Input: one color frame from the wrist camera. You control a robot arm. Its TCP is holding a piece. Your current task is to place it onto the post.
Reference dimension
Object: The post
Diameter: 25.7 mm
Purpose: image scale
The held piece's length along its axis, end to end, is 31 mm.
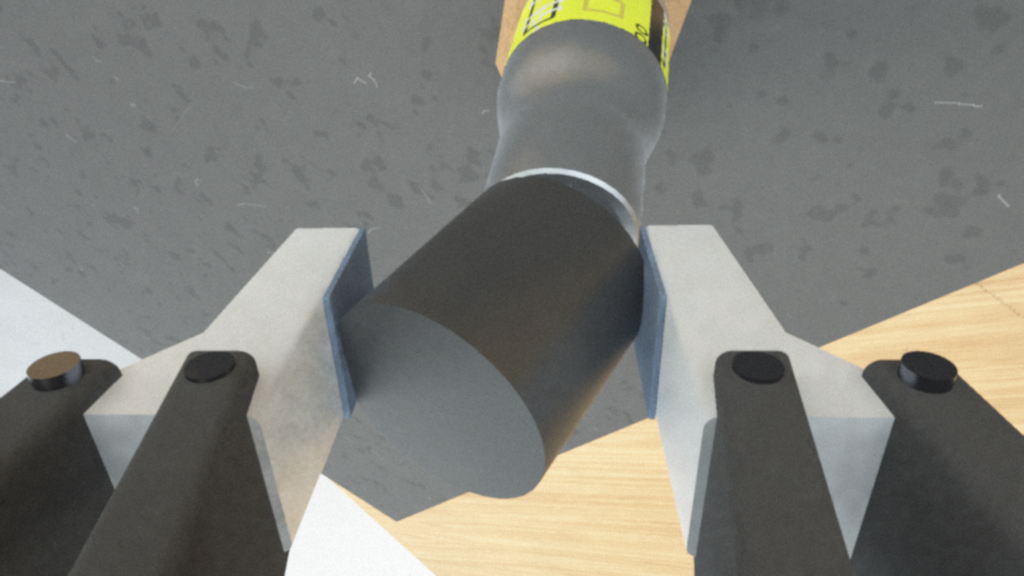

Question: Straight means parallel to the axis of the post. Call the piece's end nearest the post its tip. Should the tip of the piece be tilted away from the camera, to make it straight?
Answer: No
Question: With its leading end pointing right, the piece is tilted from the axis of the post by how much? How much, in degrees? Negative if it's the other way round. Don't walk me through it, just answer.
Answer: 22
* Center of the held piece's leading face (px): [554, 268]
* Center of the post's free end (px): [556, 235]
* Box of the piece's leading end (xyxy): [468, 176, 652, 349]
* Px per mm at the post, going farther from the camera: 4.6
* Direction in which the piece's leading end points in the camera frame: [0.52, -0.57, 0.64]
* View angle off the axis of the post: 45°
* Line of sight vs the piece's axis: 47°
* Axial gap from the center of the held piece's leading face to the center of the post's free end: 7.2 mm
